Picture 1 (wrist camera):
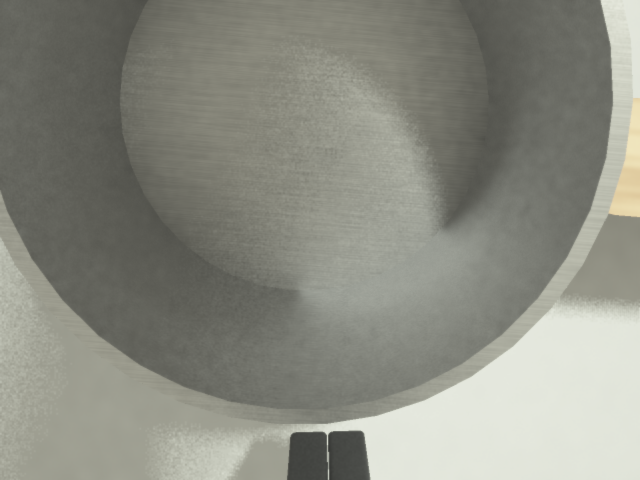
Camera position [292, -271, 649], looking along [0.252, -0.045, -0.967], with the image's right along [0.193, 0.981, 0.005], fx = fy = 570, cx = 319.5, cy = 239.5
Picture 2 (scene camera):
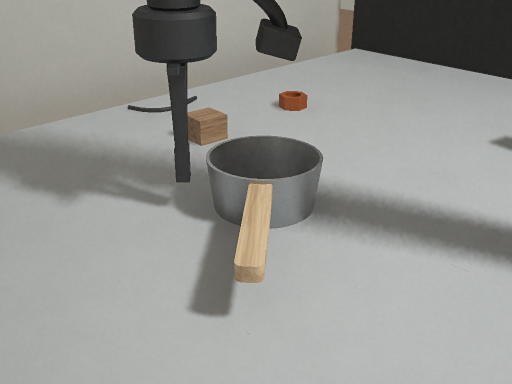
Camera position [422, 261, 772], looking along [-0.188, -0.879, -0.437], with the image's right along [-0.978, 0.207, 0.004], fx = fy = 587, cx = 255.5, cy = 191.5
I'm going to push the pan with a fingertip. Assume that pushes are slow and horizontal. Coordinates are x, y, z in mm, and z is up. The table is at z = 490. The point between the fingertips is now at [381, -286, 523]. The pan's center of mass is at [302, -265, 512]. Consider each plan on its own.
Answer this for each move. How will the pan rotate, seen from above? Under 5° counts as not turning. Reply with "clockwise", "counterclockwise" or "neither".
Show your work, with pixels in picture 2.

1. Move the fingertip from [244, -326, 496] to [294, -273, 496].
Center of mass: [263, 190]
Path: [301, 176] to [269, 200]
The line of the push goes through the center of mass.
That leaves almost no lever to turn it.
Answer: neither

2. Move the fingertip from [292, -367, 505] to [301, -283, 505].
Center of mass: [263, 190]
Path: [252, 158] to [260, 189]
Looking along the push, its line passes 1 mm right of the center of mass.
That leaves almost no lever to turn it.
Answer: neither

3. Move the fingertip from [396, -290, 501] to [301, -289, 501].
Center of mass: [263, 190]
Path: [169, 197] to [259, 190]
Looking along the push, its line passes 24 mm left of the center of mass.
Pushing on the left turns it clockwise.
Answer: clockwise
